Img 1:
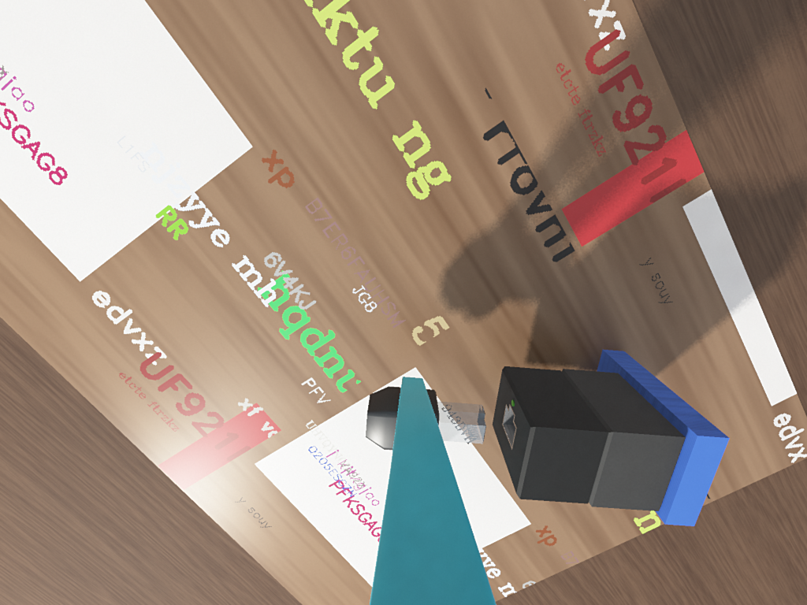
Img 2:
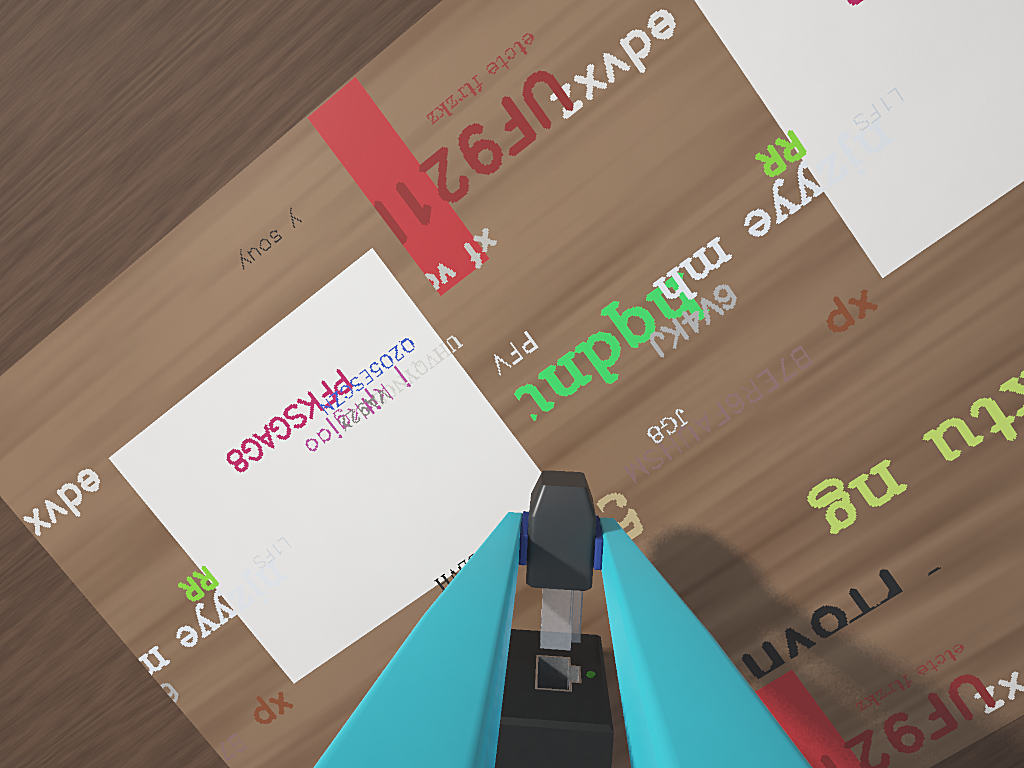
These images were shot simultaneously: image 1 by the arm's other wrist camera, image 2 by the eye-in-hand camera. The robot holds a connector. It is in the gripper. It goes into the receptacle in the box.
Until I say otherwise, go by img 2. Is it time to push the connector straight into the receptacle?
Yes. It's lined up and straight, so push it straight in.
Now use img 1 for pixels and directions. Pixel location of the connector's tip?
(481, 423)
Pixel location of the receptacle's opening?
(509, 426)
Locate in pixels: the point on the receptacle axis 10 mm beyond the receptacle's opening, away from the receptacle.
(478, 423)
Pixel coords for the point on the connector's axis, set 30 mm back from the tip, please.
(388, 416)
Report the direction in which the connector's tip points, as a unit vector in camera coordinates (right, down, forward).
[1.00, 0.08, 0.03]
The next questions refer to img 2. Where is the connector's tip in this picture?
(555, 635)
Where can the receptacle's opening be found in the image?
(553, 672)
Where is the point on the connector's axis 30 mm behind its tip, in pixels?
(561, 508)
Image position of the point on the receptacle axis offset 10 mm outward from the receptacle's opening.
(555, 631)
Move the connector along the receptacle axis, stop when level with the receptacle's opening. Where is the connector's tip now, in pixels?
(553, 672)
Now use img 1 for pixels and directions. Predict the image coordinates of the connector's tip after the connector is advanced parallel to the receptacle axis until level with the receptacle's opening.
(509, 425)
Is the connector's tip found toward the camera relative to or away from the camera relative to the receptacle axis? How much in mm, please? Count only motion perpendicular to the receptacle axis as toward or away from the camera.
Away, 0.1 mm
